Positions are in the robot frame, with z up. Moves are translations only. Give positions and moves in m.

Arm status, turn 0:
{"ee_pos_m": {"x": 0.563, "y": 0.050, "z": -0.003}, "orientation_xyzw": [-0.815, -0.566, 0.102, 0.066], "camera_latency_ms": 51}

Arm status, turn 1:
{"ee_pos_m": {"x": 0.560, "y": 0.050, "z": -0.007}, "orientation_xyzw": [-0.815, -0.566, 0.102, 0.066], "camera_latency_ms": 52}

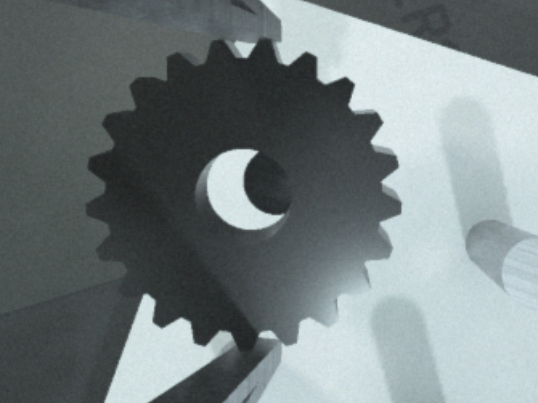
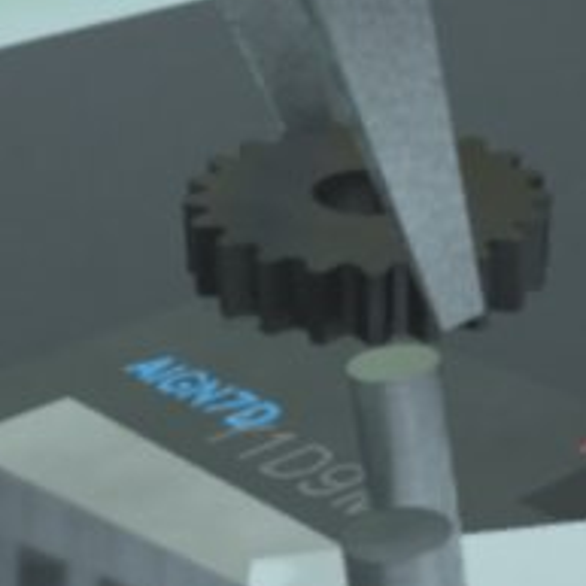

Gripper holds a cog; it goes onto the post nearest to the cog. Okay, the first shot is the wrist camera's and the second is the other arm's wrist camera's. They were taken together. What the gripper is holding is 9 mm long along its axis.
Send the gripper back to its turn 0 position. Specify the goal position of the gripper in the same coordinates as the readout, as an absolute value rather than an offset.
{"x": 0.563, "y": 0.050, "z": -0.003}
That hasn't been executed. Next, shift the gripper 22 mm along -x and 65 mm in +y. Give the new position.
{"x": 0.538, "y": 0.115, "z": -0.007}
